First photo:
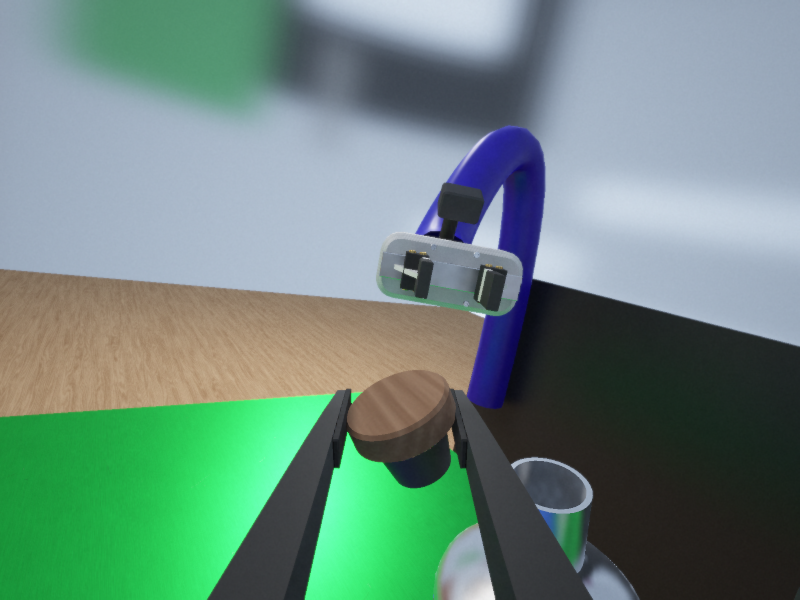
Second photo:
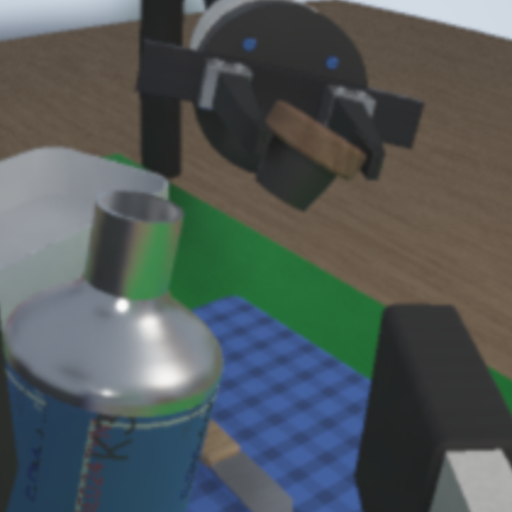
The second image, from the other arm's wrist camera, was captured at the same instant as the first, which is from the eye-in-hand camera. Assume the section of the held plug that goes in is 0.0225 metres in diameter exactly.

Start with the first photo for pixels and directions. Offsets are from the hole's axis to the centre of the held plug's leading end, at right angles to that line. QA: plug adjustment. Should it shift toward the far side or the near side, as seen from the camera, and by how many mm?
Far side, 14 mm
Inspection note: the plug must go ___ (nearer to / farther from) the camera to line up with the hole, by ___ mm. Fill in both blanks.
Farther from, 14 mm
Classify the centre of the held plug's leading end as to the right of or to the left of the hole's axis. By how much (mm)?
38 mm left
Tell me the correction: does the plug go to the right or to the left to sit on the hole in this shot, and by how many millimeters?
To the right, 38 millimeters
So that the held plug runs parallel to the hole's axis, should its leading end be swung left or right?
Left
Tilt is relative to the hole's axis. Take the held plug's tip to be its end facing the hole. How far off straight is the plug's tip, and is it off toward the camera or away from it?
9.5°, away from the camera
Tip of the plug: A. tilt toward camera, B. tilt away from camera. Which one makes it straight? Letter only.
A
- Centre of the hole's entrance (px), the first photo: (547, 483)
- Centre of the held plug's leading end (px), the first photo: (422, 464)
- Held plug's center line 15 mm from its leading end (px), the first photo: (405, 425)
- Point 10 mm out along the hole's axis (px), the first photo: (550, 455)
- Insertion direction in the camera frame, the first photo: [0.00, 0.97, 0.25]
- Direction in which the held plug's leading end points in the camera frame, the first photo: [0.34, 0.89, 0.31]
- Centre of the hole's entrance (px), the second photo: (139, 206)
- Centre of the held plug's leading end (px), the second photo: (279, 194)
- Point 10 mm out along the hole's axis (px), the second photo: (146, 174)
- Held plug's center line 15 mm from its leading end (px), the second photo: (306, 153)
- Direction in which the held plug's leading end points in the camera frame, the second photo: [-0.52, 0.82, 0.24]
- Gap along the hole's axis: 10 mm
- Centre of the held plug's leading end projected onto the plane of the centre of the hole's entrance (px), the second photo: (272, 226)
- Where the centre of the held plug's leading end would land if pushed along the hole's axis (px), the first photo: (421, 493)
